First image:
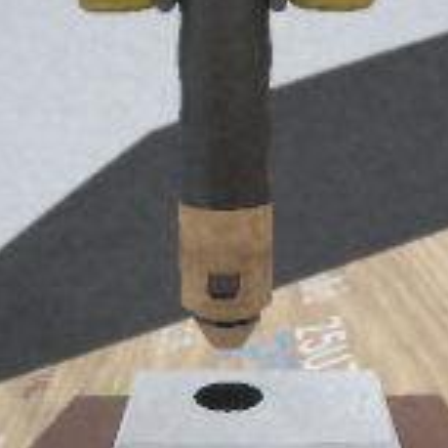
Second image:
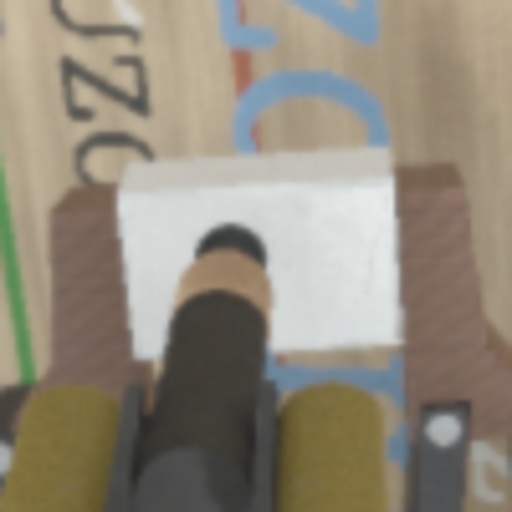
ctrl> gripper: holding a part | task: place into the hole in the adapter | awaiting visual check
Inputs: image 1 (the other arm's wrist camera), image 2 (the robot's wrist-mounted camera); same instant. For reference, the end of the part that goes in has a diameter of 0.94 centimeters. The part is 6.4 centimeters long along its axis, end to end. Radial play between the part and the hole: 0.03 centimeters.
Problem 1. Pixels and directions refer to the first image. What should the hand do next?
It's lined up and straight, so guide it straight in.
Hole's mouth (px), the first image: x=228, y=396
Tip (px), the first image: x=227, y=343
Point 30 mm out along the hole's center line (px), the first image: x=225, y=191
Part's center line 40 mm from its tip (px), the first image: x=224, y=53
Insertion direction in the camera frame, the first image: [0.00, 0.96, 0.28]
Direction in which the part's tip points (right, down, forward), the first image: [0.00, 0.96, 0.28]
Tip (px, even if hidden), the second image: x=227, y=278
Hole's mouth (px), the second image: x=230, y=257
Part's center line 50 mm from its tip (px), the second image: x=202, y=440
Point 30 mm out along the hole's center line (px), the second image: x=217, y=340
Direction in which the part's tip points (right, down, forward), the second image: [-0.04, -0.33, 0.94]
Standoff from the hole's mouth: 8.3 mm
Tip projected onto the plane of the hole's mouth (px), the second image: x=230, y=257
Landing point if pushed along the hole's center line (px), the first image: x=228, y=396
